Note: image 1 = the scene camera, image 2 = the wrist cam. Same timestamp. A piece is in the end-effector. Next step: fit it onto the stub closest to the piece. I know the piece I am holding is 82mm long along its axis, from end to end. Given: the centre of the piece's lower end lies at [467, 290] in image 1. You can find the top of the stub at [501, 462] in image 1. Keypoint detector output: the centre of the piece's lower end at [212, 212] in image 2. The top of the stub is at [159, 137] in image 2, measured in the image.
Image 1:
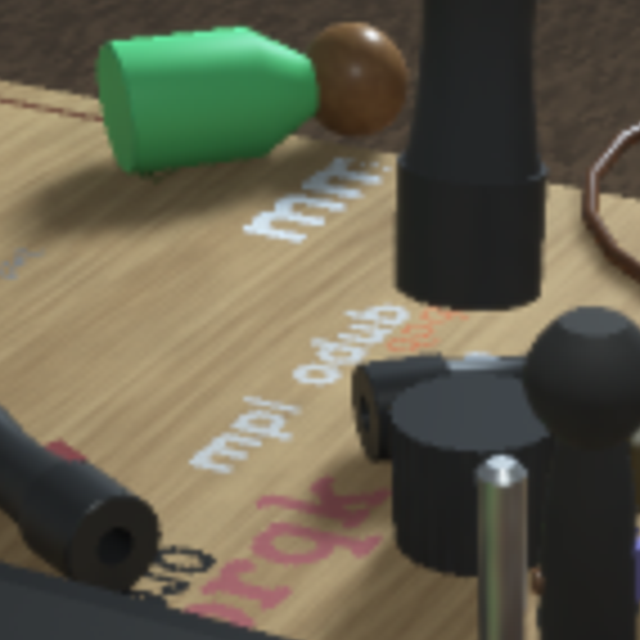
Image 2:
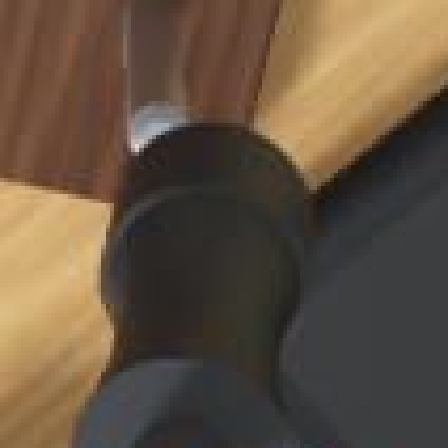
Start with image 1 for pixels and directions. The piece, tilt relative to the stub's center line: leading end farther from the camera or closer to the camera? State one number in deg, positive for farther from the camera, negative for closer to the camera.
-7

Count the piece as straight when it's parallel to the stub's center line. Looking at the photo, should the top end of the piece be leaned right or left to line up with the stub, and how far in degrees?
Left, 3°

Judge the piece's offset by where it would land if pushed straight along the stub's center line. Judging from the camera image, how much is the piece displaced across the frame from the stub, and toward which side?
3.3 mm toward the left

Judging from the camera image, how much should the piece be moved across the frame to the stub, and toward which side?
3.3 mm toward the right

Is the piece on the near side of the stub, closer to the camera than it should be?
Yes

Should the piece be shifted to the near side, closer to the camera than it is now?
No

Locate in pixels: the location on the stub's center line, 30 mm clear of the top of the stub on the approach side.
[500, 187]

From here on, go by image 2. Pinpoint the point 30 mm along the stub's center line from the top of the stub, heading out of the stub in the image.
[169, 253]

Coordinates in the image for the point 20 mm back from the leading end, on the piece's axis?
[198, 329]

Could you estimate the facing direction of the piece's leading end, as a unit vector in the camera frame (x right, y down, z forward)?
[0.12, -0.28, 0.95]

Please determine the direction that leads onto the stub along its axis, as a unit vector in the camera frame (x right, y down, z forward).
[0.03, -0.20, 0.98]

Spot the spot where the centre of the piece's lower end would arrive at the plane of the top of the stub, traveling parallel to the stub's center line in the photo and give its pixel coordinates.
[201, 139]

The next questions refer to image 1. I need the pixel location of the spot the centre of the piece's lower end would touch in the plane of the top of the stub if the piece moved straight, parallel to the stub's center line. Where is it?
[469, 467]
